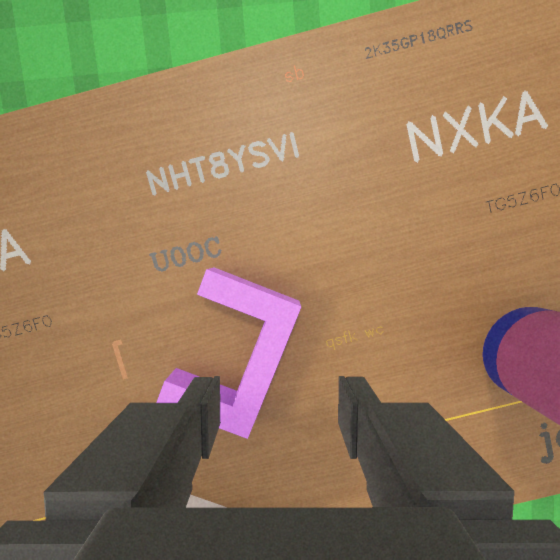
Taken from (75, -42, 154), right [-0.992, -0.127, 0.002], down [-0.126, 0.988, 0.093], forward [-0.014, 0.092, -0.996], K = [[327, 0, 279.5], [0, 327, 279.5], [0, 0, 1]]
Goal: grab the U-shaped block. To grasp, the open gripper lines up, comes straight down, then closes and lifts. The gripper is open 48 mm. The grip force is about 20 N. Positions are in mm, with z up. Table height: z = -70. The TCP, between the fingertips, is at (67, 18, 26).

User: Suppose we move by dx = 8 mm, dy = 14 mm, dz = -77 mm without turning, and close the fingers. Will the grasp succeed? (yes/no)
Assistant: yes

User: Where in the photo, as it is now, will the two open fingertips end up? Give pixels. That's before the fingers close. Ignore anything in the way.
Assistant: (227, 364) and (301, 363)

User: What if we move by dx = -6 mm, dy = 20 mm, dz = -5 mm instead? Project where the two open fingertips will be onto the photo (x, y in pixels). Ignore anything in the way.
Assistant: (230, 440) and (342, 439)

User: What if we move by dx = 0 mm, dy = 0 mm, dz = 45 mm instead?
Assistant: (191, 474) and (367, 474)

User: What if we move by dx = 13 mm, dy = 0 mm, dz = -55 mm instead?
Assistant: (215, 353) and (299, 353)

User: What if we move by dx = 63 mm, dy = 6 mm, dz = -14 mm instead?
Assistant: (85, 381) and (192, 381)

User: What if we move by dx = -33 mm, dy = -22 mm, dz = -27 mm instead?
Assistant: (303, 338) and (402, 338)

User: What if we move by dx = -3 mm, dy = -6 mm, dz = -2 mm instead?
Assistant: (229, 383) and (345, 383)

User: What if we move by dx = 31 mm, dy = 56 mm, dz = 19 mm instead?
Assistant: (110, 558) and (241, 558)

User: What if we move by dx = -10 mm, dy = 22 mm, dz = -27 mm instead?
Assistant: (245, 418) and (341, 418)
